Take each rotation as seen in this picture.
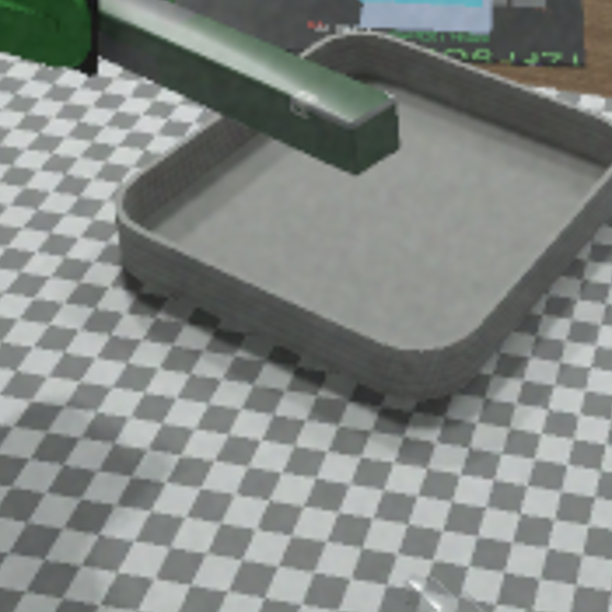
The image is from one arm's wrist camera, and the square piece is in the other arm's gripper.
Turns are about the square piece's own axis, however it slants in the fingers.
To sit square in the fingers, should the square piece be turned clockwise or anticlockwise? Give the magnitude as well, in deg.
15° clockwise
